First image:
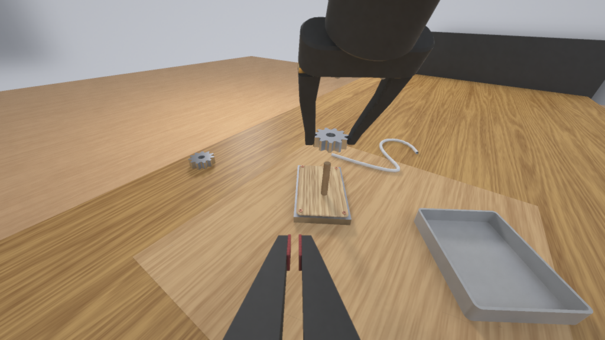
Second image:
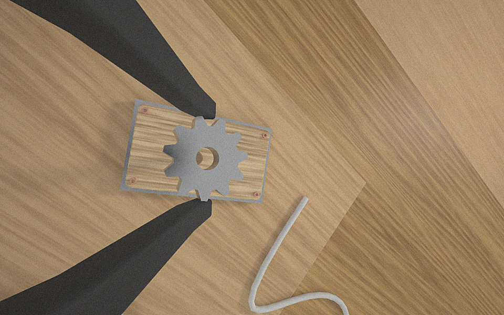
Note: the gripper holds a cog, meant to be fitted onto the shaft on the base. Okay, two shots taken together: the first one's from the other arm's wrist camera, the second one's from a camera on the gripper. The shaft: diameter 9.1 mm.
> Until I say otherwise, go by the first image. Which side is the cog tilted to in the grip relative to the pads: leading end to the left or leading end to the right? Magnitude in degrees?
0 deg
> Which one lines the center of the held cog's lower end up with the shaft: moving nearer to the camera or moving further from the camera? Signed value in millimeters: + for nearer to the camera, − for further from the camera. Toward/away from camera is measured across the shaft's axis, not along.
-0.4
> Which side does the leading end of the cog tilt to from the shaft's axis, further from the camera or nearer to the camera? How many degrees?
0 deg
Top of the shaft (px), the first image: (327, 162)
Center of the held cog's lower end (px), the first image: (329, 144)
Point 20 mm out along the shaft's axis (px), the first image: (329, 148)
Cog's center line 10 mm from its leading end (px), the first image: (330, 136)
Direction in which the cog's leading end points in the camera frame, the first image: [-0.03, 0.84, 0.54]
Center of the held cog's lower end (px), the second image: (203, 158)
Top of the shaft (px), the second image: (195, 158)
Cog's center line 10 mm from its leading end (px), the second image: (206, 158)
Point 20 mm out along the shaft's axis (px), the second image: (201, 158)
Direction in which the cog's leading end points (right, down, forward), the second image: [-0.37, 0.00, 0.93]
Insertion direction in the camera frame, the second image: [-0.37, 0.00, 0.93]
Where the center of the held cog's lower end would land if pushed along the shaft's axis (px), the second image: (195, 158)
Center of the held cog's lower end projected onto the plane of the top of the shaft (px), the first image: (327, 163)
